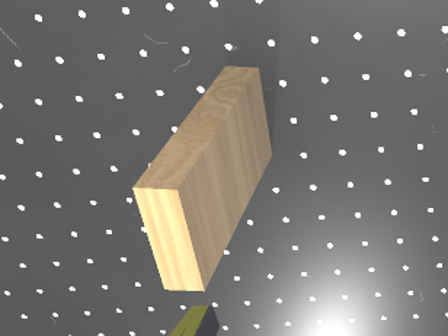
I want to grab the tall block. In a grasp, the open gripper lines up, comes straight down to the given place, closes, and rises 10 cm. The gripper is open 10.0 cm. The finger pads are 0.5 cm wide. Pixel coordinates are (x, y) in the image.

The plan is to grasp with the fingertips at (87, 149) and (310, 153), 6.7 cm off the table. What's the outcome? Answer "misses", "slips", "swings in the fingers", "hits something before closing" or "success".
success
